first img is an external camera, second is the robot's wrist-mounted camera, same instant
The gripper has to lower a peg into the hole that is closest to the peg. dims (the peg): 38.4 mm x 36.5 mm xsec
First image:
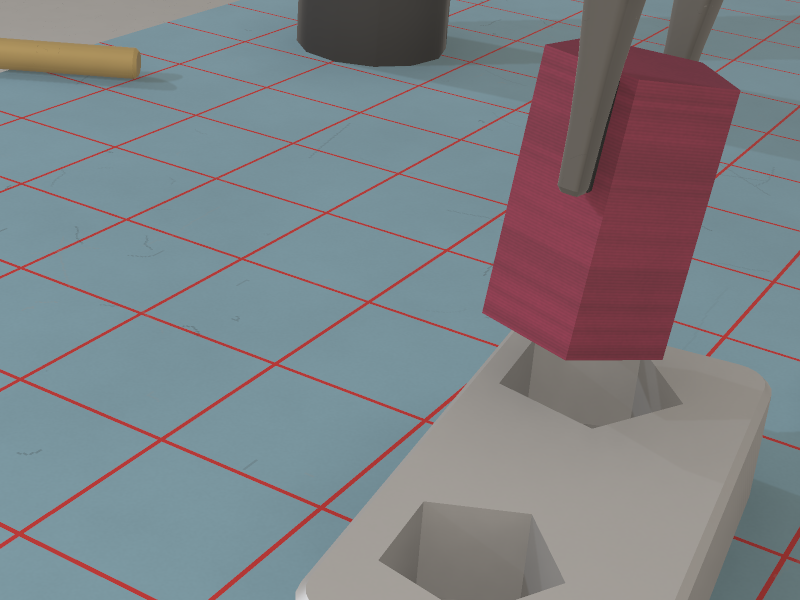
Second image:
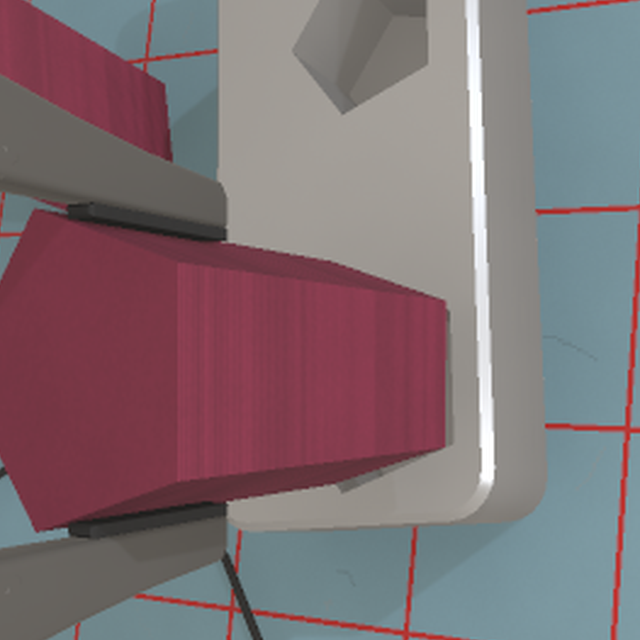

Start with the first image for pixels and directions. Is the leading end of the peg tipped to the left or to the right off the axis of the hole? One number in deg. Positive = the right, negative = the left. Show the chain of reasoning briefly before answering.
Leading end at [574, 326]
50 mm back along its center line: [633, 98]
If it were straight, that would be at [605, 100]
The difference has a component of 27.5 px to the right
At about 5.12 px/mm, that's 27.5 / 5.12 = 5.4 mm
Its rear end leans asin(5.4 / 50) = 6° that way, so its leading end points to the left
Final answer: -6

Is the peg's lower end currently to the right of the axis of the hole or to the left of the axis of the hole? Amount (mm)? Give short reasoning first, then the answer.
Leading end at [574, 326], hole at [590, 378]
Gap along the axis ≈ 11.4 mm
Pushed straight in, it lands at [567, 372]
Its miss has a component of 23.3 px to the left
Scale that way ≈ 4.7 px/mm
Offset = 23.3 / 4.7 = 5.0 mm
Final answer: 5.0 mm left

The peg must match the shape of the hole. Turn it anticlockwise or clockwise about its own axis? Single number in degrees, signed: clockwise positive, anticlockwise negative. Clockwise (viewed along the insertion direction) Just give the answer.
-7

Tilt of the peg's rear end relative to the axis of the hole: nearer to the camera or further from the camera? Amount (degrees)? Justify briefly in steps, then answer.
If it were straight, the peg would be seen about 63° from end-on
It's seen about 70° from end-on
Its rear end leans 70 - 63 = 7° further from the camera, so its leading end points nearer to the camera
Final answer: 7° further
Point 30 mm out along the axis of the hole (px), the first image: [609, 251]
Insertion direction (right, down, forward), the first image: [-0.07, 0.89, 0.44]
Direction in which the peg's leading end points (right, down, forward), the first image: [-0.19, 0.92, 0.35]
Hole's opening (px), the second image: [370, 385]
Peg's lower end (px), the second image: [362, 373]
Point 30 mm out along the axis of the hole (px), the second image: [269, 358]
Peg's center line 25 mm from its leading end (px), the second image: [261, 372]
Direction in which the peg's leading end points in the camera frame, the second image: [0.43, -0.02, 0.90]
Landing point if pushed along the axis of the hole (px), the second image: [395, 382]
